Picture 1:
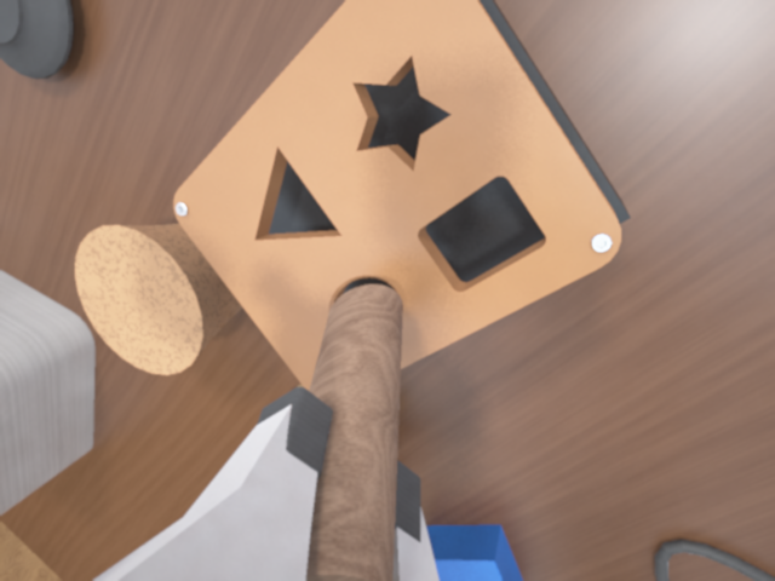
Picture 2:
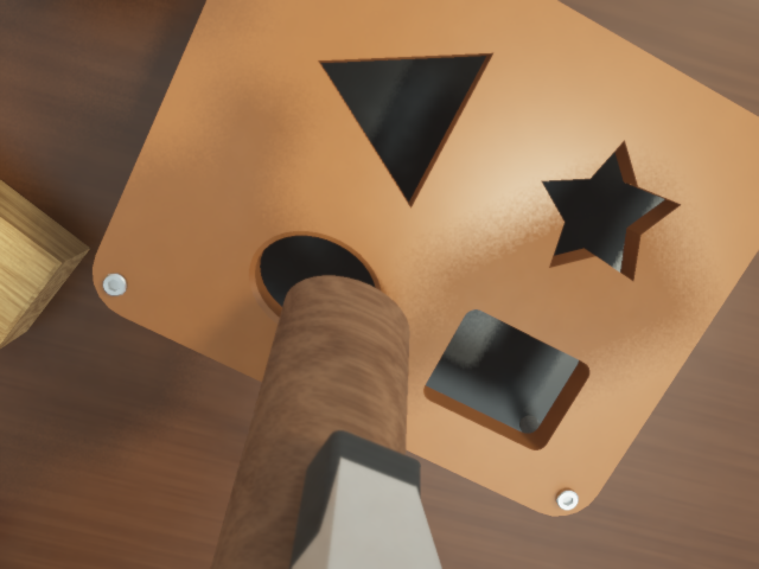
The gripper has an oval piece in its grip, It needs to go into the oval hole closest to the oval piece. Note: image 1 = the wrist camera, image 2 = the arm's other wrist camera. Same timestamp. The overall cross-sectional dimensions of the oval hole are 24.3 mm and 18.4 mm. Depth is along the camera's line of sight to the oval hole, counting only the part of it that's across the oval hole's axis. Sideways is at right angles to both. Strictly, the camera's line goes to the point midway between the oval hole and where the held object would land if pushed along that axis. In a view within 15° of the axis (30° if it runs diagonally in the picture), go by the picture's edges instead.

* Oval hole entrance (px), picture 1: [363, 309]
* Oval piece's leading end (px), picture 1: [365, 314]
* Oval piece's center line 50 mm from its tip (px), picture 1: [340, 478]
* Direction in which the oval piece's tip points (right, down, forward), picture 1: [0.05, -0.57, 0.82]
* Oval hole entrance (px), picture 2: [315, 287]
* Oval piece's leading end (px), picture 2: [347, 320]
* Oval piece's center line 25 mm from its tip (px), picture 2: [331, 423]
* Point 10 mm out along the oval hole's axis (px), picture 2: [311, 301]
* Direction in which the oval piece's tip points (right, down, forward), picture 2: [0.05, -0.57, 0.82]
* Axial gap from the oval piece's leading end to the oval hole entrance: 11.3 mm
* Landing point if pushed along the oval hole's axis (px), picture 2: [348, 302]
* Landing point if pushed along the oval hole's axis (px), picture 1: [379, 298]
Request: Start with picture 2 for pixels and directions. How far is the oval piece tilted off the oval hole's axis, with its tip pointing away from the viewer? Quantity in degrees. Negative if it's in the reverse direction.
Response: -21
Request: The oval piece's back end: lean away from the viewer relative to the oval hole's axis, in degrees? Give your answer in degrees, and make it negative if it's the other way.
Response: 21
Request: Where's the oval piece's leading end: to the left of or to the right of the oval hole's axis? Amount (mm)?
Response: Right, 6.7 mm
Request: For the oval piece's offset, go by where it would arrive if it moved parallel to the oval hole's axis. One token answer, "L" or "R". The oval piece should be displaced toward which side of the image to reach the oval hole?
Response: L
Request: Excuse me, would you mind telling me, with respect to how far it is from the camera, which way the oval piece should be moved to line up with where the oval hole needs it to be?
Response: Nearer the camera
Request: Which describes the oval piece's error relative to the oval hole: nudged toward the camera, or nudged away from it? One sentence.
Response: It's nudged away from the camera.
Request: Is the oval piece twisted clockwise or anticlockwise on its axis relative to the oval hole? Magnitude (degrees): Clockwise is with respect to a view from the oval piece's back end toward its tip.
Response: 0°
